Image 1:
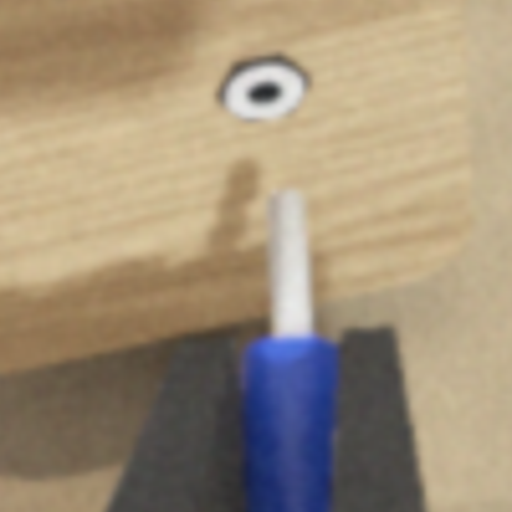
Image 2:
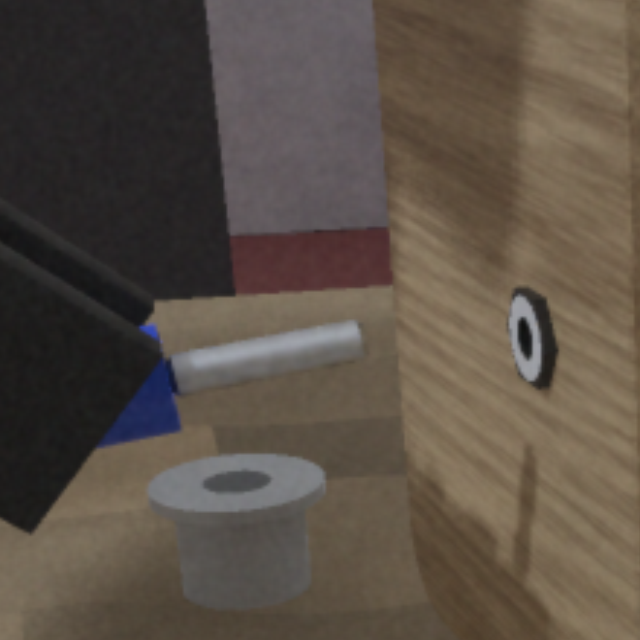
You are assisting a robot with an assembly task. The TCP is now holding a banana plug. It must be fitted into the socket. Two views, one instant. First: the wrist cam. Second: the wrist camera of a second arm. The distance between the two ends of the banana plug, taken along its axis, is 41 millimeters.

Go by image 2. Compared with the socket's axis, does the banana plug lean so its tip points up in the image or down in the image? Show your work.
Tip at [366, 338]
10 mm back along its center line: [257, 360]
If it were straight, that would be at [258, 352]
The difference has a component of 7.8 px down in the image
At about 10.93 px/mm, that's 7.8 / 10.93 = 0.7 mm
Its rear end leans asin(0.7 / 10) = 4° that way, so its tip points up in the image
So: Up

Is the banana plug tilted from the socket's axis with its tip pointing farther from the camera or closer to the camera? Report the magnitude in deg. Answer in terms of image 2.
11° closer

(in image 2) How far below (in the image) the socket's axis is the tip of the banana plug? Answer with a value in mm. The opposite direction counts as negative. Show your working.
Tip at [366, 338], socket at [525, 338]
Gap along the axis ≈ 15.6 mm
Pushed straight in, it lands at [523, 319]
Its miss has a component of 19.2 px up in the image
Scale that way ≈ 10.27 px/mm
Offset = 19.2 / 10.27 = 1.9 mm
So: -1.9

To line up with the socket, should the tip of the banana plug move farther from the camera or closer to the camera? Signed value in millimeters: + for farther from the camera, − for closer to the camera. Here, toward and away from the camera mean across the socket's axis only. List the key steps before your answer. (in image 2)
Image 2: tip at [366, 338], socket at [525, 338]
Image 1: tip at [286, 196], socket at [264, 93]
Let g be the gap along the axis, d the offset away from image 2's camera, and s the offset downward in image 2
s ≈ -1.9 mm
In image 2 it looks 14.6 mm out along the axis: 0.94 g + 0.33 d = 14.6
In image 1 it looks -0.4 mm across the axis (right is positive): -0.96 d + 0.27 s = -0.4
Solving: g = 15.6 mm, d = -0.1 mm
So: +0.1
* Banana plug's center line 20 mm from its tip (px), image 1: [293, 375]
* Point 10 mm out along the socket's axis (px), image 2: [426, 351]
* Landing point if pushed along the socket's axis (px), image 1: [259, 83]

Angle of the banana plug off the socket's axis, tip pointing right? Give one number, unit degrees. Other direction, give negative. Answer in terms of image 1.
+10
